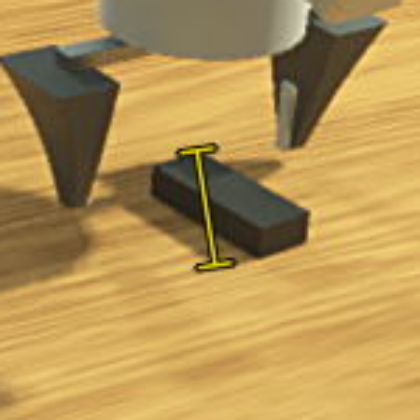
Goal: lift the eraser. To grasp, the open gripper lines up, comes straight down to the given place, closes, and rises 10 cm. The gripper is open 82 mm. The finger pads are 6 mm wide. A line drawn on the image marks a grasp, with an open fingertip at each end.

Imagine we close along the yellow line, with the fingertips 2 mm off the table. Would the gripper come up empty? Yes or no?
No
